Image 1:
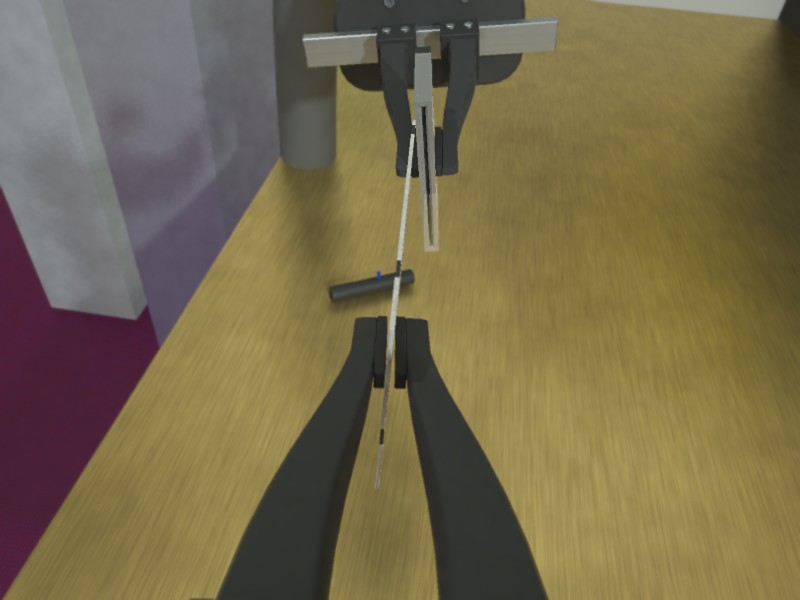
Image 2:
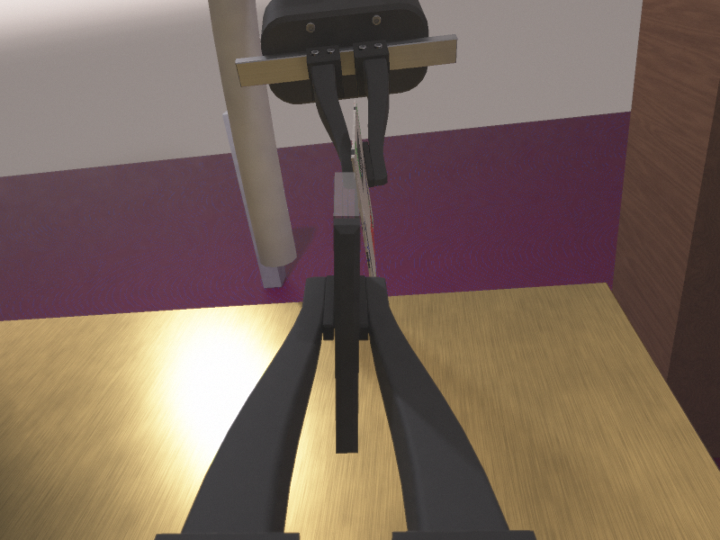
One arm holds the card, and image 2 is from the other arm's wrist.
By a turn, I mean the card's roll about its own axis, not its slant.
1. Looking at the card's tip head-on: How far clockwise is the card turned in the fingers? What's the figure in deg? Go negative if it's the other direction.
-3

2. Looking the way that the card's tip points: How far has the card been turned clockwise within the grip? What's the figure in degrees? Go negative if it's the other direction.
3

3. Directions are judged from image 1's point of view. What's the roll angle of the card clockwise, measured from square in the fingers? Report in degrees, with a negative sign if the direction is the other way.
3
